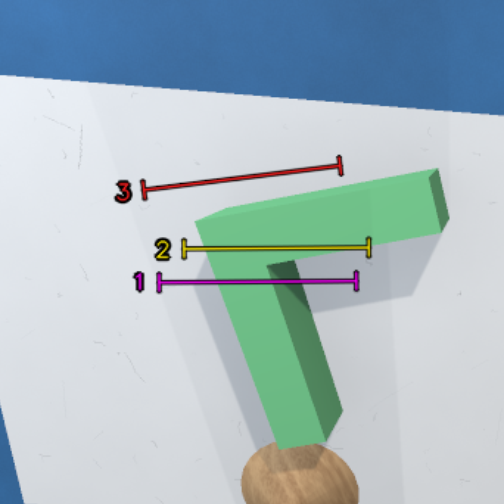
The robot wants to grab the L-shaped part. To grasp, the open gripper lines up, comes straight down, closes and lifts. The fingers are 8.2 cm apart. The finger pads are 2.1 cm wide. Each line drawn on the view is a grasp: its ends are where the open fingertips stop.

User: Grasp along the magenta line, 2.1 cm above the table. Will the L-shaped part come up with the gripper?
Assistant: Yes
